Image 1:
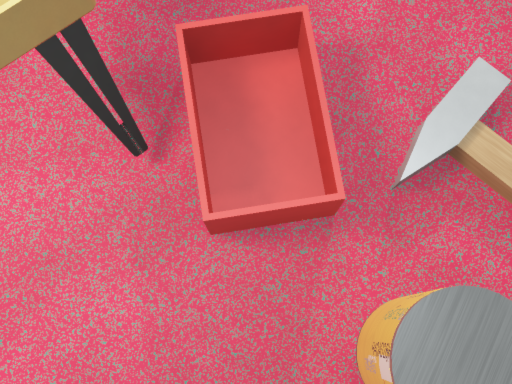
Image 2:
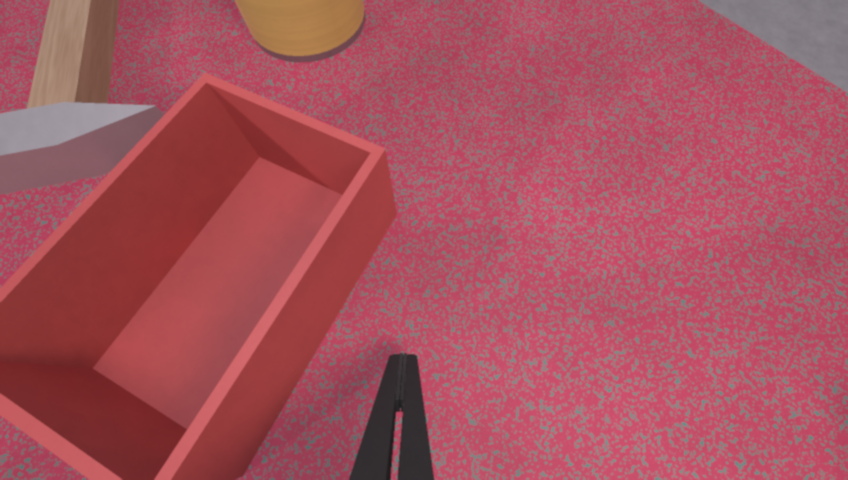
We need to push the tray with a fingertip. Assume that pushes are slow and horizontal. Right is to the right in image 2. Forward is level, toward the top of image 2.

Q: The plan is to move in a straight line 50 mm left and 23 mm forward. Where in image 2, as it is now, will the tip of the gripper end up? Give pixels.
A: [288, 302]

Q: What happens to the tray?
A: It slides along with almost no turn.
